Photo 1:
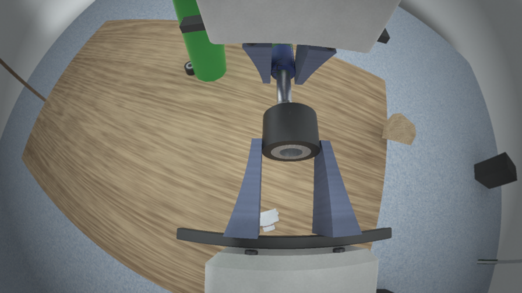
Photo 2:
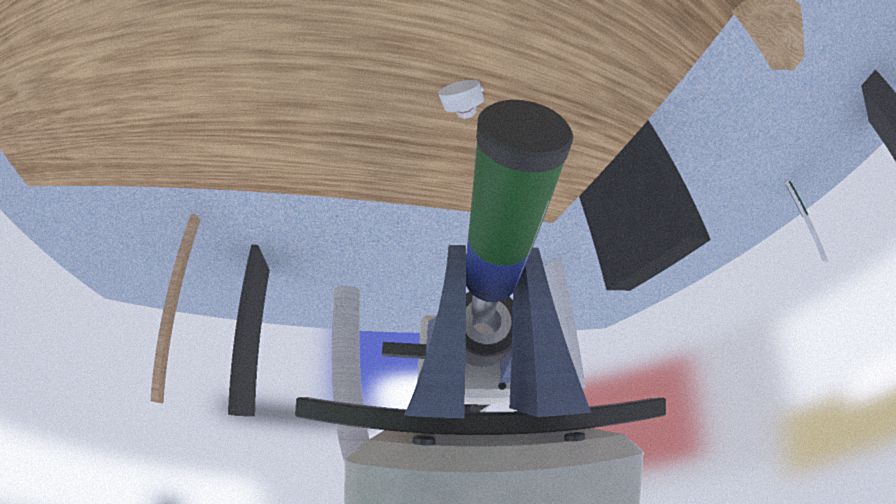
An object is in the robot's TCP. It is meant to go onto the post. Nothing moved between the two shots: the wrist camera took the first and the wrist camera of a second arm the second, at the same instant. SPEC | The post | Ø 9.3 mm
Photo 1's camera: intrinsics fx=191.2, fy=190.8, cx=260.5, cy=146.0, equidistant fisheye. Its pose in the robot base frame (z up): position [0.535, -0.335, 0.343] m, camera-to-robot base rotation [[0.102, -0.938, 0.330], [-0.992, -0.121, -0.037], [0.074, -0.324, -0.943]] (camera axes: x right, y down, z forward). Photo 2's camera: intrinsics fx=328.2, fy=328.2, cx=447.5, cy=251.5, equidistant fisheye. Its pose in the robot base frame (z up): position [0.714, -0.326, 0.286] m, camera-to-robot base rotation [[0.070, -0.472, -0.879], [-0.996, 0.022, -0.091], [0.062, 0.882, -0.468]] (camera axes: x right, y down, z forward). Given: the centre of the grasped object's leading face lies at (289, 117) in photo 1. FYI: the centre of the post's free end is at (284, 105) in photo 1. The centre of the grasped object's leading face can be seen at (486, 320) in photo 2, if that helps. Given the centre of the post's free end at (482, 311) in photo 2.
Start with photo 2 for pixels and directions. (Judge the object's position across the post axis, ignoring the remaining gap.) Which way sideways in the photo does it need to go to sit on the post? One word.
left

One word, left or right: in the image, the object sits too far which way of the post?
right
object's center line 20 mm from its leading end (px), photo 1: (290, 150)
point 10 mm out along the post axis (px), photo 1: (285, 120)
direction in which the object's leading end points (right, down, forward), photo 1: [0.04, -0.92, 0.38]
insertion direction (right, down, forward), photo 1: [0.04, -0.92, 0.40]
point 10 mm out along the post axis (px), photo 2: (479, 320)
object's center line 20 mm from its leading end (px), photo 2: (482, 334)
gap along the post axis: 8.3 mm
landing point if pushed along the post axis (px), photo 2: (489, 312)
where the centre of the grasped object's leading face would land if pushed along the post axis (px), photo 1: (289, 105)
